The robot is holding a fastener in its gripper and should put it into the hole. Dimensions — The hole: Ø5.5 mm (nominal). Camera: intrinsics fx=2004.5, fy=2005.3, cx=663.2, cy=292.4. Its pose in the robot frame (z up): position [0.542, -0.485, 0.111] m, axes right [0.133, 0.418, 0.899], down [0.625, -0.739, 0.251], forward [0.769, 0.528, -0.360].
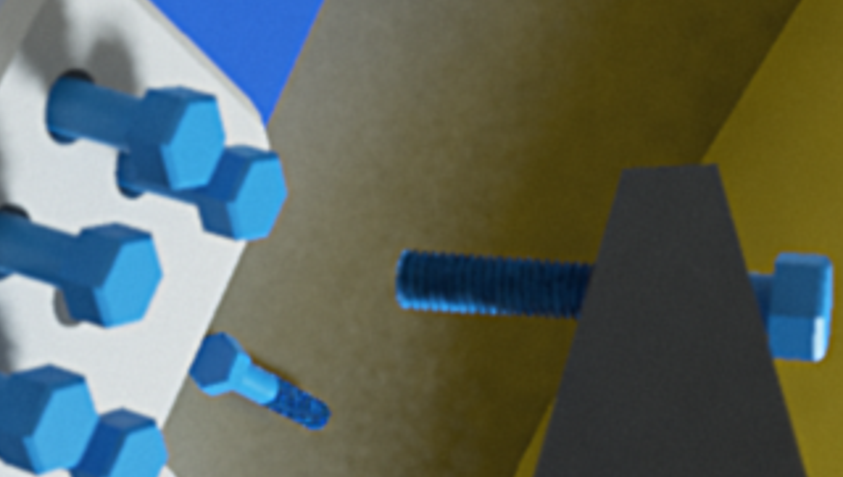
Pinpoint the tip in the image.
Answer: [403, 278]

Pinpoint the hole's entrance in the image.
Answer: [78, 291]

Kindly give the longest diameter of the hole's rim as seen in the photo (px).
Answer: 77

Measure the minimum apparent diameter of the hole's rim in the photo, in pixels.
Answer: 47

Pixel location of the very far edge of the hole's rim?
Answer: [100, 297]

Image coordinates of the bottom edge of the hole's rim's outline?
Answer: [66, 328]

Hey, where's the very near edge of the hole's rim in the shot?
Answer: [54, 285]

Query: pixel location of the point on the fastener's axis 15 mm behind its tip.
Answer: [625, 294]

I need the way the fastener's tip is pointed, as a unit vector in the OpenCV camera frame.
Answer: [-0.99, -0.07, 0.15]

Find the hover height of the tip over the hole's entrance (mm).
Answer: 25.9

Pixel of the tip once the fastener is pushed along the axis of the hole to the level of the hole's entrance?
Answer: [91, 187]

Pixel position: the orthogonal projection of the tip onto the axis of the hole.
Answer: [385, 388]

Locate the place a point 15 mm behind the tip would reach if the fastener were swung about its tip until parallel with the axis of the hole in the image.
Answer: [604, 336]

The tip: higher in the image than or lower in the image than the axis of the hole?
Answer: Higher

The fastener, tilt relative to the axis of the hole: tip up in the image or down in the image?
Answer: Down

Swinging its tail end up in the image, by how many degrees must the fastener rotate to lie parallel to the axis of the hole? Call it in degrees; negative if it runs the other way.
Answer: -12

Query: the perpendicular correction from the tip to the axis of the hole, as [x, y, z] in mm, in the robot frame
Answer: [5.6, -5.2, 0.0]

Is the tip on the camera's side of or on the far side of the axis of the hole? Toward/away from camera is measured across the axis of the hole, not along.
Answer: Camera's side

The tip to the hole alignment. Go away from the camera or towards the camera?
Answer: Away

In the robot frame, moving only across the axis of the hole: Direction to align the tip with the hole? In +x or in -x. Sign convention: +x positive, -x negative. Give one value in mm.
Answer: 5.6

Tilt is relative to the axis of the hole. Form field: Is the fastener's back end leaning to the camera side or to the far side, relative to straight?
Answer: The back end leans 11° to the far side.

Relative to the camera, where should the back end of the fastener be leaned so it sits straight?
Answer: Toward the camera

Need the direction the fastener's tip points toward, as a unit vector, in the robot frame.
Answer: [-0.06, -0.28, -0.96]

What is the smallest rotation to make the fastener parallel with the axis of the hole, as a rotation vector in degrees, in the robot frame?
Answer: [16, -3, 0]
